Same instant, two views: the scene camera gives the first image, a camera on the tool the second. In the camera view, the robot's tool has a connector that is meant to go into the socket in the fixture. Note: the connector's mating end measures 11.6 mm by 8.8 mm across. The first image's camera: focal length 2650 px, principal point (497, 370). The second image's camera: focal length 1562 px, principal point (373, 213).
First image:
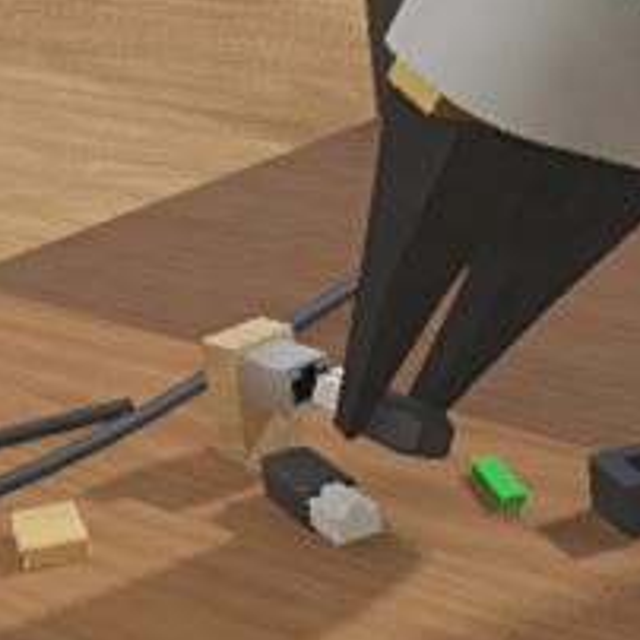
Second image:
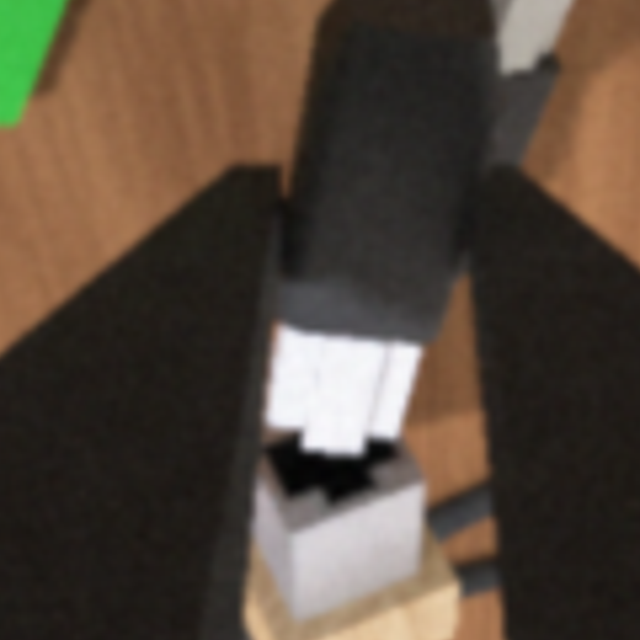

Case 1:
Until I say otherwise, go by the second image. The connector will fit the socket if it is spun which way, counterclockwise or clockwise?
counterclockwise

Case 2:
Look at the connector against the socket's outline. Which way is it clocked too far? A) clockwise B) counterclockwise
A

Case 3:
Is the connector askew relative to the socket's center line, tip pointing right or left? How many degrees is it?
9° left

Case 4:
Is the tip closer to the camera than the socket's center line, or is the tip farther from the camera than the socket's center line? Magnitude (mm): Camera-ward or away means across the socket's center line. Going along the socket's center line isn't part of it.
0.9 mm closer

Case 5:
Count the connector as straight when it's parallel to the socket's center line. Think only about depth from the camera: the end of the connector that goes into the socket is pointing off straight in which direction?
Toward the camera

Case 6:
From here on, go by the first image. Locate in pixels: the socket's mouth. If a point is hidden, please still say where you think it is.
(310, 386)

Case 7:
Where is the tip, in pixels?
(334, 390)

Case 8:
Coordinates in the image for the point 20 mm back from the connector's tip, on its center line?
(376, 411)

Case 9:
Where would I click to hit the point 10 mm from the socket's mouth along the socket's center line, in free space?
(336, 394)

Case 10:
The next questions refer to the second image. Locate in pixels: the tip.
(332, 403)

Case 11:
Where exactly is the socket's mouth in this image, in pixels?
(330, 452)

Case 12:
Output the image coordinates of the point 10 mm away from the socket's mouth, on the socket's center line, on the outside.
(328, 392)

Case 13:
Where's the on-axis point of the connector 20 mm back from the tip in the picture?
(366, 252)

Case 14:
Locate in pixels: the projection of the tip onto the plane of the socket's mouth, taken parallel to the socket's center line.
(333, 459)

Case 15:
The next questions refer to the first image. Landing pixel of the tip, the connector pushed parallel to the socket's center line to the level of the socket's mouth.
(309, 382)
